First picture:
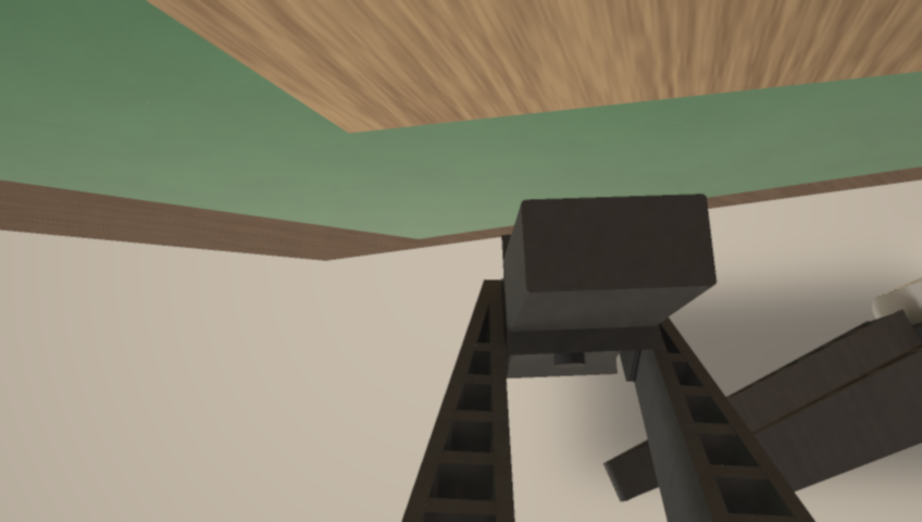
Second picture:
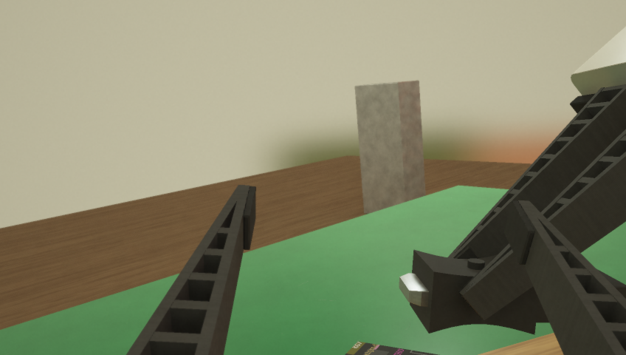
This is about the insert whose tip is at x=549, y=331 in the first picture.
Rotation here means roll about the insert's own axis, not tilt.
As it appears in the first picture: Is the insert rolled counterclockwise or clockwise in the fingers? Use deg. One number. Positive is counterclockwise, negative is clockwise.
5
